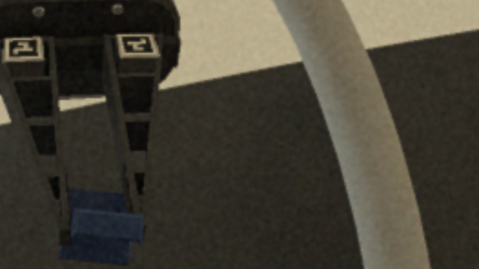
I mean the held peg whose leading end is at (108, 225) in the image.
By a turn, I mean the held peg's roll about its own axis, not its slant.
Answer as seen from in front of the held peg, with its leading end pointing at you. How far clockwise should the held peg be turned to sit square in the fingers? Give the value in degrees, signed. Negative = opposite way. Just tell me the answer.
-9
